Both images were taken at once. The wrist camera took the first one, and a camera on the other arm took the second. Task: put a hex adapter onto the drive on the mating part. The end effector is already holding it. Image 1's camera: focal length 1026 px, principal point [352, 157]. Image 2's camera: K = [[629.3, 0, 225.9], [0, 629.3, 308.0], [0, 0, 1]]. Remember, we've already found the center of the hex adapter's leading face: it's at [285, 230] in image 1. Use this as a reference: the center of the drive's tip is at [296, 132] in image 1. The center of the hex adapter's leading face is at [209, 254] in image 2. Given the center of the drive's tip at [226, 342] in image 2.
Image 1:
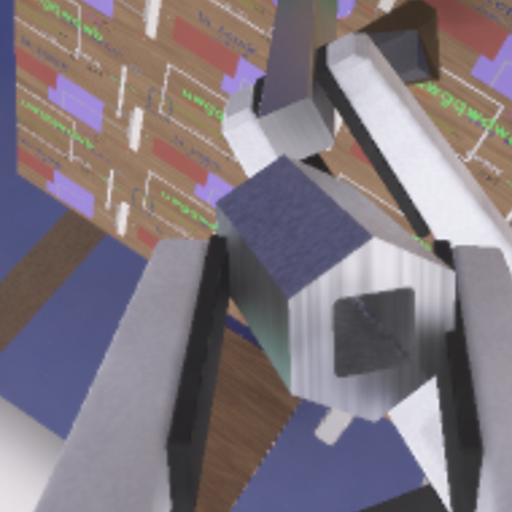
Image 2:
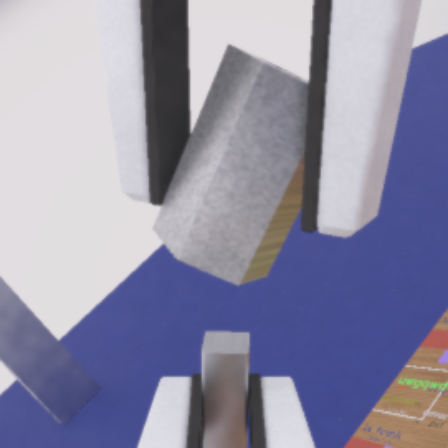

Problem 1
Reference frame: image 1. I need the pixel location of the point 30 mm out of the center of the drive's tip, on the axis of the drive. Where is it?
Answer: [286, 237]

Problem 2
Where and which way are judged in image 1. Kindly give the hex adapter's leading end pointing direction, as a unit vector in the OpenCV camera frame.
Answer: [-0.35, -0.27, 0.90]

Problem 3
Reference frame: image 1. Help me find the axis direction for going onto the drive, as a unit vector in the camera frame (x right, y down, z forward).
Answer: [-0.01, -0.49, 0.87]

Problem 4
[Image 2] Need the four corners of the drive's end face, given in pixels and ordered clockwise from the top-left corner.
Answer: [205, 331], [250, 332], [248, 354], [201, 352]

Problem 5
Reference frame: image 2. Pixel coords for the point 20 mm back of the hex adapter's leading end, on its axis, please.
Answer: [255, 154]

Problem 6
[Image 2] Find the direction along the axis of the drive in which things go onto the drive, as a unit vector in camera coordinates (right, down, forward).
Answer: [0.00, 0.91, 0.42]

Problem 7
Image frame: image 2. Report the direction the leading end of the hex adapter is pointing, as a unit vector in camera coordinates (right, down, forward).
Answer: [-0.41, 0.83, 0.38]

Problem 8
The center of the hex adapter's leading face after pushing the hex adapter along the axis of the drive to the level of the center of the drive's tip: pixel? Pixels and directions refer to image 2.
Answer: [210, 351]

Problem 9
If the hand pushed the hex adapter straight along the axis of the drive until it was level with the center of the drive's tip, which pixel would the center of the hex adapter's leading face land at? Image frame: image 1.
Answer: [292, 159]

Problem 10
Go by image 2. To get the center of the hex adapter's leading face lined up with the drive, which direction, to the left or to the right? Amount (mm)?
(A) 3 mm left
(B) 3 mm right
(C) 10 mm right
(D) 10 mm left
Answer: B

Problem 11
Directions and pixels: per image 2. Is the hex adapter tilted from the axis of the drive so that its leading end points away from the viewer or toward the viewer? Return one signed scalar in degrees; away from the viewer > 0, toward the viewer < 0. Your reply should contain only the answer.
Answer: 0

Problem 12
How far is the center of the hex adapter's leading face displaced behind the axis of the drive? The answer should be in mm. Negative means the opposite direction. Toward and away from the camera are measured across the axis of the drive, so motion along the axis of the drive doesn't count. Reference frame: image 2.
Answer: -4

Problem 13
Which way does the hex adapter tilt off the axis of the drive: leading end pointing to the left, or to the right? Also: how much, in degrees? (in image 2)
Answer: 24° left

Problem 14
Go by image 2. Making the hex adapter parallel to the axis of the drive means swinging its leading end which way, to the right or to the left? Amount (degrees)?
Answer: 24° right

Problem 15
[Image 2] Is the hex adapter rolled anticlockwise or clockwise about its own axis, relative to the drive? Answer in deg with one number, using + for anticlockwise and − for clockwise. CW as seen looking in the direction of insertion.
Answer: -27
